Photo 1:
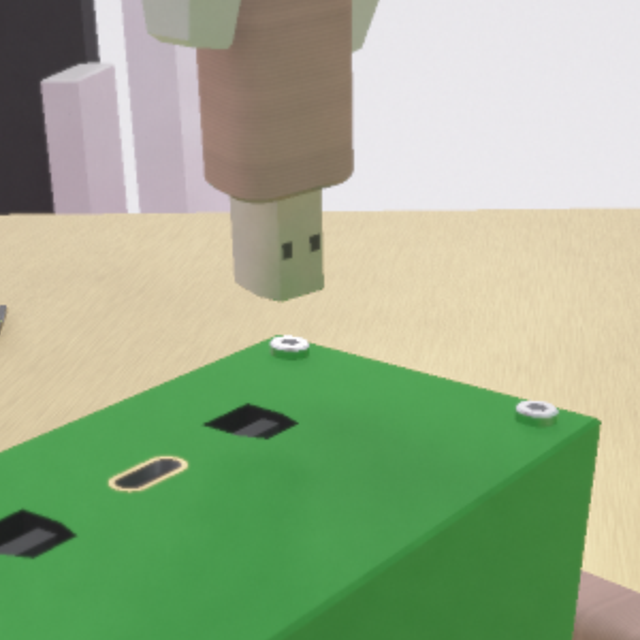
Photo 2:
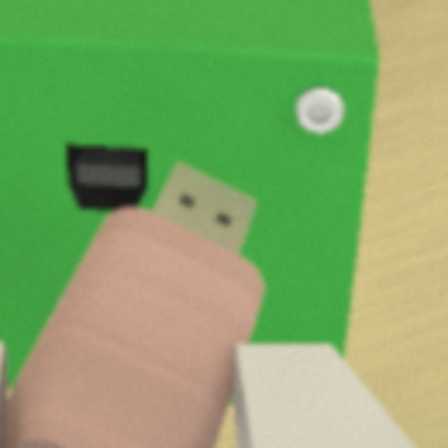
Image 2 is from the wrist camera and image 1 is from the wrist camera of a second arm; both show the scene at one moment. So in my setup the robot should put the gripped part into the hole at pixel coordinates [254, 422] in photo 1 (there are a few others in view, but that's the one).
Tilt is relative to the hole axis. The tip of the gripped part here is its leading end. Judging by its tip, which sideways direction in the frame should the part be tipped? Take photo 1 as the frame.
Left
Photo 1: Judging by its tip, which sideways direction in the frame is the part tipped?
Right
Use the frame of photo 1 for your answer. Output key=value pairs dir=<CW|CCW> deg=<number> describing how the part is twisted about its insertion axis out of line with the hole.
dir=CW deg=21.9
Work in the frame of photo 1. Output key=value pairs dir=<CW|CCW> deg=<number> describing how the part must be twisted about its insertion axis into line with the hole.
dir=CCW deg=21.9
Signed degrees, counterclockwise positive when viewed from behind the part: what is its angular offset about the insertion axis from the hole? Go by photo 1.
-21.9
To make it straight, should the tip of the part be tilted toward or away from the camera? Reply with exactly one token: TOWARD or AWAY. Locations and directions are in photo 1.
TOWARD
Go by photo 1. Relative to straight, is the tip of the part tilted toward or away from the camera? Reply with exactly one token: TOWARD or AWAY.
AWAY
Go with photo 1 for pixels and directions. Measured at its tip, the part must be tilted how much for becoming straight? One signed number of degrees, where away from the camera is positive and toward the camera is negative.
-6.9°
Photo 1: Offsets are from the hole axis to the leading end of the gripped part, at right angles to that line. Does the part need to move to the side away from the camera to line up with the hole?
No
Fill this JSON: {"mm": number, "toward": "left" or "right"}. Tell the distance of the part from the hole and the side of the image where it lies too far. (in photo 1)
{"mm": 2.6, "toward": "right"}
